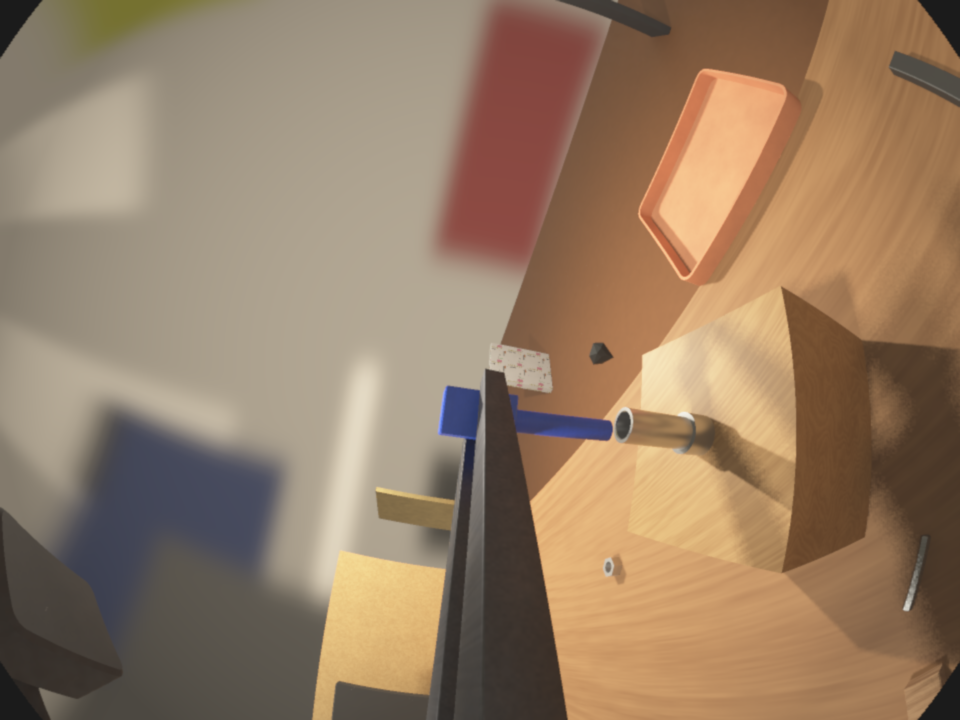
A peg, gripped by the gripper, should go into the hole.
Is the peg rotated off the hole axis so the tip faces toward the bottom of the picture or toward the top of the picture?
Up
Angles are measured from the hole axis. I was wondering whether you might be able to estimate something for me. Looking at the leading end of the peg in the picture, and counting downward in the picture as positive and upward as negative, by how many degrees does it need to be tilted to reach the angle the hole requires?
+2°
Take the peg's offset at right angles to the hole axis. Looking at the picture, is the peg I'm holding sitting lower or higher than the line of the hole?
lower
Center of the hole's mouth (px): (622, 425)
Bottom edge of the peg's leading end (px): (606, 441)
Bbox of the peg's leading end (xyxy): [602, 420, 613, 441]
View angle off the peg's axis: 61 degrees
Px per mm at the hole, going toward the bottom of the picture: 2.6
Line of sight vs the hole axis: 59 degrees
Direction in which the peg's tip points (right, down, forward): [0.98, 0.15, 0.12]
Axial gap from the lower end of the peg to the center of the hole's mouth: 6 mm
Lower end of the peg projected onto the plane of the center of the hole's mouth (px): (621, 432)
